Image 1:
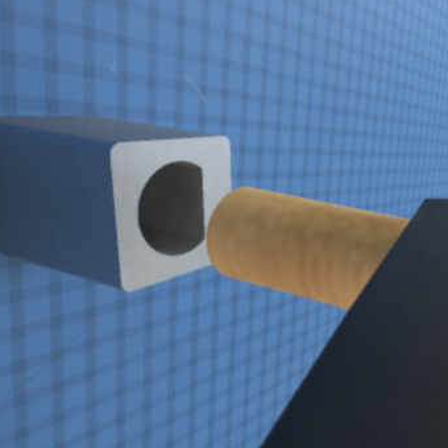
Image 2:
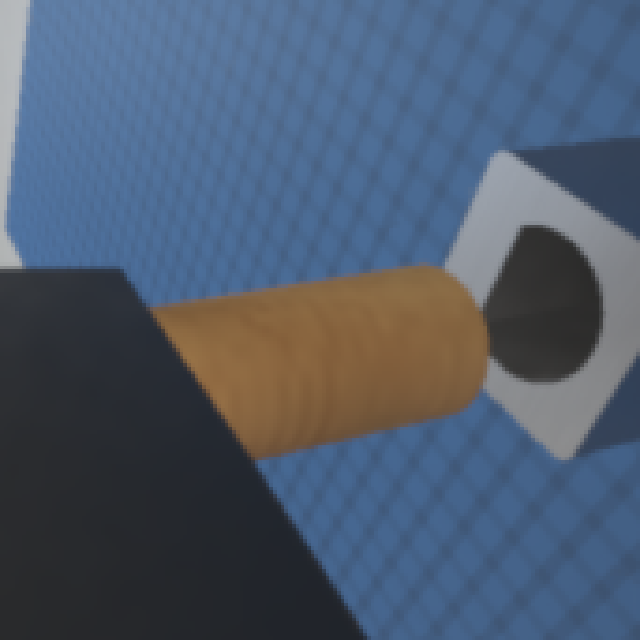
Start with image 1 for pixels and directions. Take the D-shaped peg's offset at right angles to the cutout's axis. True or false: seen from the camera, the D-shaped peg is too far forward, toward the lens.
True
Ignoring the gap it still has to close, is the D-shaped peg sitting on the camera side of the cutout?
Yes
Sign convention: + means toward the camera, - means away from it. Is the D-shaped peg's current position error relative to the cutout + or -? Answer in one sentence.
The error is +.
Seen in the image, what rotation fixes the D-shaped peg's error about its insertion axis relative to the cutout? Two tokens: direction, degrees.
clockwise 13
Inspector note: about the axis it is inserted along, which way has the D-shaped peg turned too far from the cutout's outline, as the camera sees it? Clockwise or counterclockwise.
counterclockwise
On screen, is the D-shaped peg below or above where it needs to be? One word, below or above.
below
